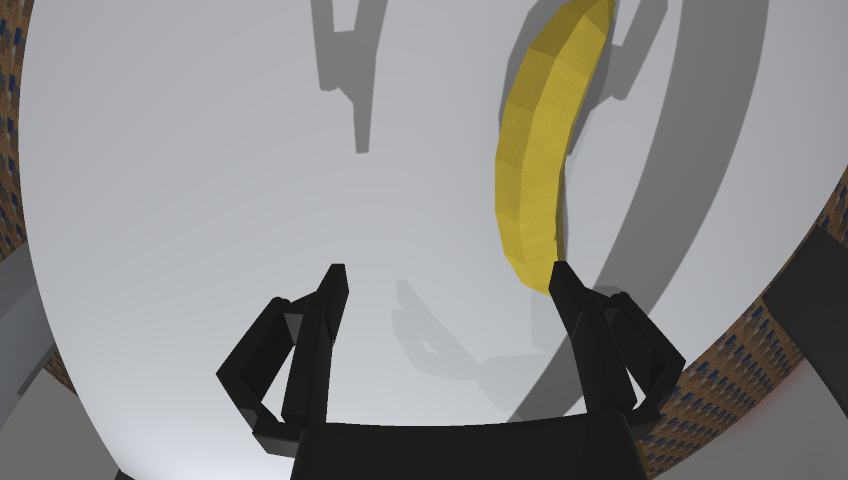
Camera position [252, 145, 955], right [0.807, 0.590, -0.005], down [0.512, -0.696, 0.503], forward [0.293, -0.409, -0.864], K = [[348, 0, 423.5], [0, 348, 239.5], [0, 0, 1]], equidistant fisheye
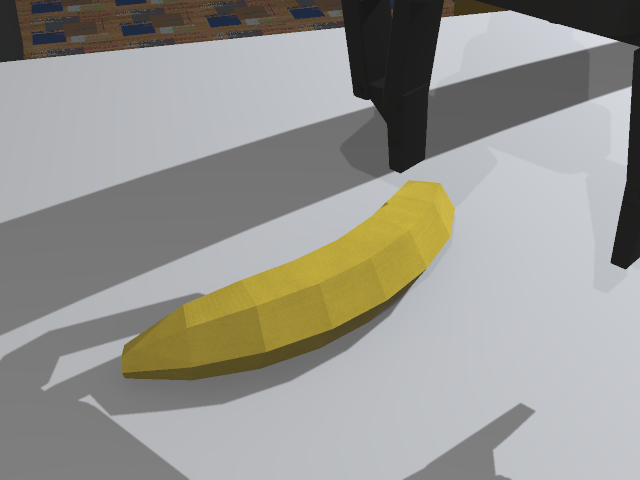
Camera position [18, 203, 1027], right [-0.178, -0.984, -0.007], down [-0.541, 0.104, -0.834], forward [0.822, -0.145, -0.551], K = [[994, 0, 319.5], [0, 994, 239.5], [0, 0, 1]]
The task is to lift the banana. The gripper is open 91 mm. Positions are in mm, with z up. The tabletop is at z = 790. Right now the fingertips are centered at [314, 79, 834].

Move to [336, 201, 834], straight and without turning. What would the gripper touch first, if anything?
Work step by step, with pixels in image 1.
Path of the gripper's tip: [451, 278] to [676, 99]
Height above the table: 44 mm to 44 mm
Nothing is in the way.
Answer: Nothing

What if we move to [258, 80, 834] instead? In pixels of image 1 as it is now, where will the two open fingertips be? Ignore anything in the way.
[238, 211] and [456, 206]
